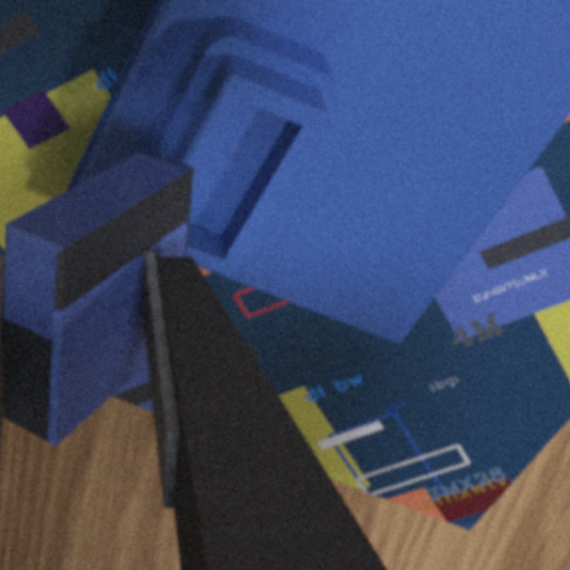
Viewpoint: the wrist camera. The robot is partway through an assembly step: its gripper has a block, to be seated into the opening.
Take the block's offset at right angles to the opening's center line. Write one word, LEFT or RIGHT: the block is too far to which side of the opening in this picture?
LEFT

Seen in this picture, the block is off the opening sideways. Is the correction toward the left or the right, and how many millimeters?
Toward the right, 8 mm

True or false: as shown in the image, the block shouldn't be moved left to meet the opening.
True

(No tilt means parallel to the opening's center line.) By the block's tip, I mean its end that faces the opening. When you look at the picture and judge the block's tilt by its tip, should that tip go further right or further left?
The tip should go further left.

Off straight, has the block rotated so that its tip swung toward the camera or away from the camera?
Away from the camera

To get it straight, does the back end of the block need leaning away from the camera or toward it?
Away from the camera

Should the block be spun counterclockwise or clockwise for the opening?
Clockwise

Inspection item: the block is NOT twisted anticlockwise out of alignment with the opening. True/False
False

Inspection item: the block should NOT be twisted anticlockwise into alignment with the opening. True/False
True
